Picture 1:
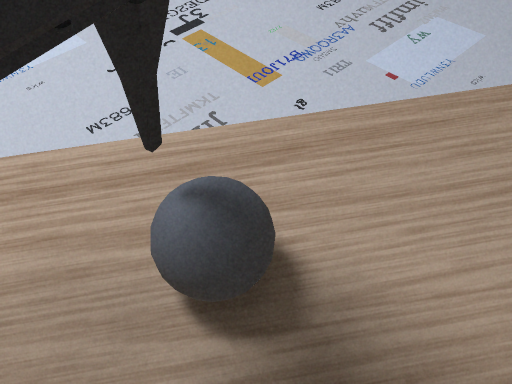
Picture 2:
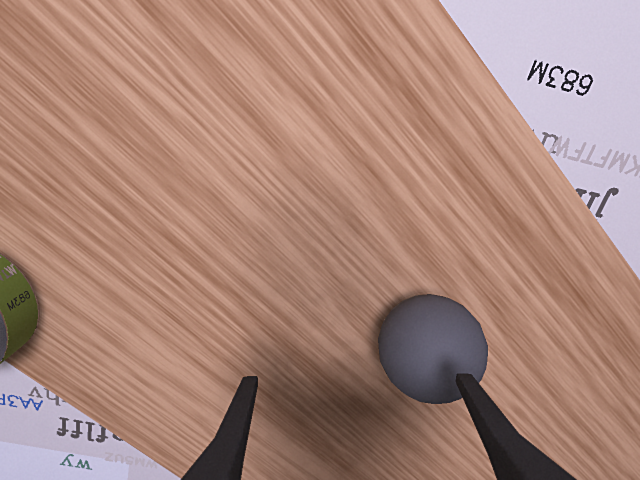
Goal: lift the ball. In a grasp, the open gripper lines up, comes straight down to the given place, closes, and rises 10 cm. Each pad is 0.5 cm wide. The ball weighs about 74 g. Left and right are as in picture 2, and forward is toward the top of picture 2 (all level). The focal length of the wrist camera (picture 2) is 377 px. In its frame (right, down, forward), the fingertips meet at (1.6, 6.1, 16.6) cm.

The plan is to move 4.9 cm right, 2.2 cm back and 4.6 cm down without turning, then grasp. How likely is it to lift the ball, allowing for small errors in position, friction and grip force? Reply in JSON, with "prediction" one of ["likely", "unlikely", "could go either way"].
{"prediction": "likely"}
